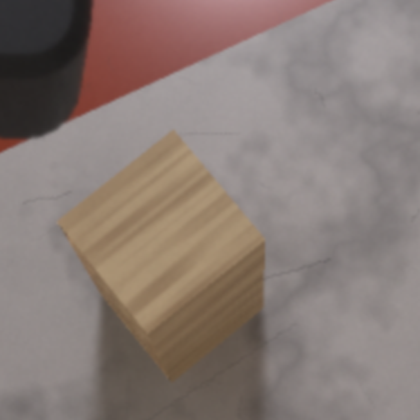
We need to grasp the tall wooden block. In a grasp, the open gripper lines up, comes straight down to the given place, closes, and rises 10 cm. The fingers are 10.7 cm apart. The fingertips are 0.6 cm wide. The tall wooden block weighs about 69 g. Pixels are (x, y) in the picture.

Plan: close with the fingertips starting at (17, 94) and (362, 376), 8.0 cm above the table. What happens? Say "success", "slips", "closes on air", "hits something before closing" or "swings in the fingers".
success
